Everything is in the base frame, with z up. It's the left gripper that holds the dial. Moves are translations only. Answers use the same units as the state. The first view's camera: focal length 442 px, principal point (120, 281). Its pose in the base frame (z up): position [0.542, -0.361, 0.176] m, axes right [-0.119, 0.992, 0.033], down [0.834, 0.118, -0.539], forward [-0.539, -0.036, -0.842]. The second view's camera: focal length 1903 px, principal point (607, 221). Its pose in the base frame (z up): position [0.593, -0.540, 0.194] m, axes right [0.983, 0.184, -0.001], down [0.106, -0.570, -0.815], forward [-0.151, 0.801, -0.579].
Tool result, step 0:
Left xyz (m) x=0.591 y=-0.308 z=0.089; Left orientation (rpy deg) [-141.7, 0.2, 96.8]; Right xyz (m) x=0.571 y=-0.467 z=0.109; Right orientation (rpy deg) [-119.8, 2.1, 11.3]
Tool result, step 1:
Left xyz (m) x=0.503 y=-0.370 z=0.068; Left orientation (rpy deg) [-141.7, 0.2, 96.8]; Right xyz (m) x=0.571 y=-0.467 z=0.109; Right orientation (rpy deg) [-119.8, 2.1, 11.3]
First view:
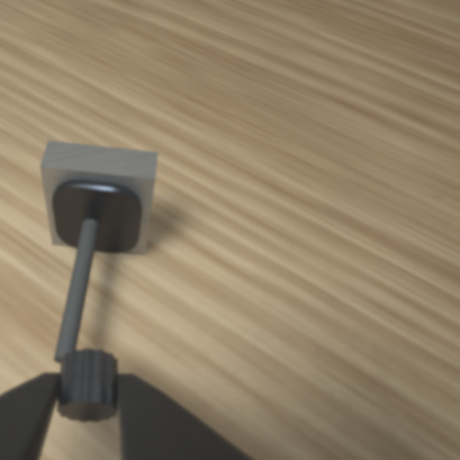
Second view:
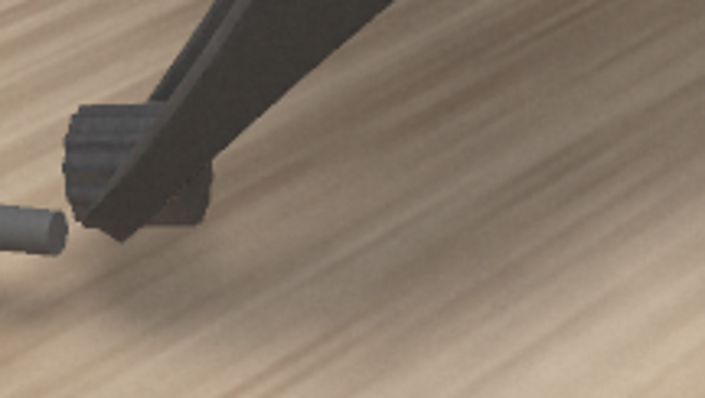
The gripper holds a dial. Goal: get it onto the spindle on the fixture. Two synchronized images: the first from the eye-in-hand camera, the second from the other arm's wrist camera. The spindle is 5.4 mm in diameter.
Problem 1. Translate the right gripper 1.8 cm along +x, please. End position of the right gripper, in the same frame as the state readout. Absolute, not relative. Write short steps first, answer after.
Now at x=0.571 y=-0.467 z=0.109
Move by x=0.018 y=0.000 z=0.000
x: 0.571 + 0.018 = 0.589
y: -0.467 + 0.000 = -0.467
z: 0.109 + 0.000 = 0.109
Answer: x=0.589 y=-0.467 z=0.109
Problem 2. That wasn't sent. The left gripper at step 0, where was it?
x=0.591 y=-0.308 z=0.089
